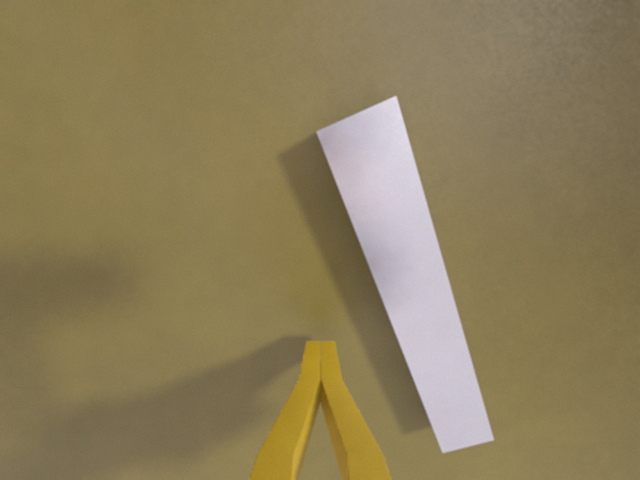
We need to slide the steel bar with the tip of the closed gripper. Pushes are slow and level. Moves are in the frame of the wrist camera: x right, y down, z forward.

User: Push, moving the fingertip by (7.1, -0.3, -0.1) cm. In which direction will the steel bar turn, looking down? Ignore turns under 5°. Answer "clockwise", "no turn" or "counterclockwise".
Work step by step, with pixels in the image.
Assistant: The push goes from (320, 352) to (456, 348).
In the image, it goes mostly right.
The center of mass is at (418, 308). Projected to the push's height, it's at (421, 314).
The push's line passes below the center of mass.
Pushing right, below the center of mass, turns it counterclockwise.
Answer: counterclockwise

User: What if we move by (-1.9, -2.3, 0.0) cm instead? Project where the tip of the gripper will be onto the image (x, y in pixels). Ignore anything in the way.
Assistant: (283, 308)

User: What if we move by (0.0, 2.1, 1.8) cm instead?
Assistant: (320, 375)
